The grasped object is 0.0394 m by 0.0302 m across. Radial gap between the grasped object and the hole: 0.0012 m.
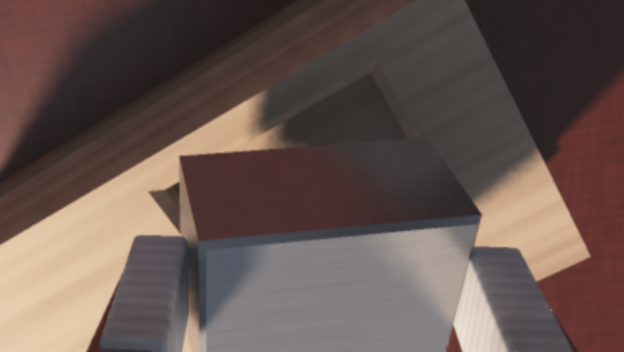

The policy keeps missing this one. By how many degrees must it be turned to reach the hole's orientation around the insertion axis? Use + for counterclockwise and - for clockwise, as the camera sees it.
33°
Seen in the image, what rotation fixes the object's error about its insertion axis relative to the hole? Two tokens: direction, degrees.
anticlockwise 33
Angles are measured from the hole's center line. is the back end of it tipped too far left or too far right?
right
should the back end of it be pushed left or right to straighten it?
left
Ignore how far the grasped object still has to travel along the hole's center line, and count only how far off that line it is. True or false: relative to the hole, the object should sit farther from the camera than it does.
True
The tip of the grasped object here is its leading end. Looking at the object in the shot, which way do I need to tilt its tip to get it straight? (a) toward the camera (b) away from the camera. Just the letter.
b
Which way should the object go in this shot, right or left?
It should go right.
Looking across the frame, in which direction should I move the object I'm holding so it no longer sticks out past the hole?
To the right.
